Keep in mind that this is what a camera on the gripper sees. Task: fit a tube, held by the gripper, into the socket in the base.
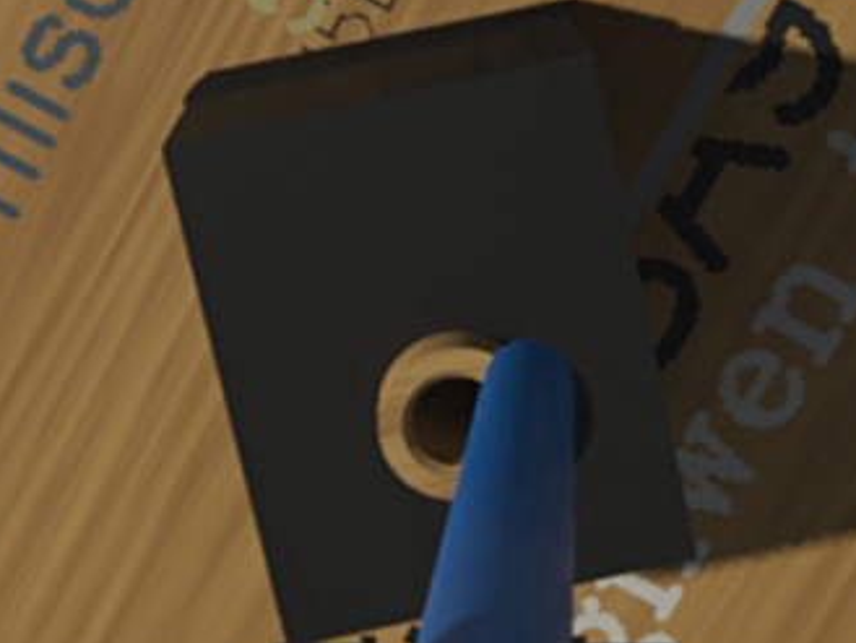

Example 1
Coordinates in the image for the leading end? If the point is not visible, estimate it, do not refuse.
(528, 383)
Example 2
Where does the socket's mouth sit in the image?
(458, 424)
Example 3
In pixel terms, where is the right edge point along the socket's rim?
(505, 417)
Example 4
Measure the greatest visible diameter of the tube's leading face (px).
89 px
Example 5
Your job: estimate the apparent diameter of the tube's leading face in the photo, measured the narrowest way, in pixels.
88 px
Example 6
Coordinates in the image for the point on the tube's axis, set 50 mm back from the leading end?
(509, 542)
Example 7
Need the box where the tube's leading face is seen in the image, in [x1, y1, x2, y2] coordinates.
[484, 339, 573, 428]
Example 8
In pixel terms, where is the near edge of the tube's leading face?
(522, 339)
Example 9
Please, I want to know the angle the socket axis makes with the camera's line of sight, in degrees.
20 degrees
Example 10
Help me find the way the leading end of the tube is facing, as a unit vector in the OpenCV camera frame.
[0.05, -0.02, 1.00]
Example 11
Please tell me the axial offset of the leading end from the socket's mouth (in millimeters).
15.3 mm
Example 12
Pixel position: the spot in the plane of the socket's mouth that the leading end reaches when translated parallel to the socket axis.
(517, 329)
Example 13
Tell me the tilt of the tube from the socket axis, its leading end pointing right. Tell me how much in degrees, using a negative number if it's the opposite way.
4
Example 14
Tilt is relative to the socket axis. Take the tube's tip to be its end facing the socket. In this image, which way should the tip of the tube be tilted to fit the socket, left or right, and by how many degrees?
Left, 4 degrees
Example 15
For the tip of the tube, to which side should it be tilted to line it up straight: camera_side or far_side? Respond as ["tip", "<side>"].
["tip", "camera_side"]
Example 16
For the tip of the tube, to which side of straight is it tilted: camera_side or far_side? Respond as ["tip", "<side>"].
["tip", "far_side"]
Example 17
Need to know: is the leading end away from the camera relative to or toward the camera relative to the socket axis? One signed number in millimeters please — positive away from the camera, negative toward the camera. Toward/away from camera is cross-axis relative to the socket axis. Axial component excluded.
-8.4
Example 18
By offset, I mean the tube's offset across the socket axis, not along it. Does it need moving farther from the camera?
Yes.
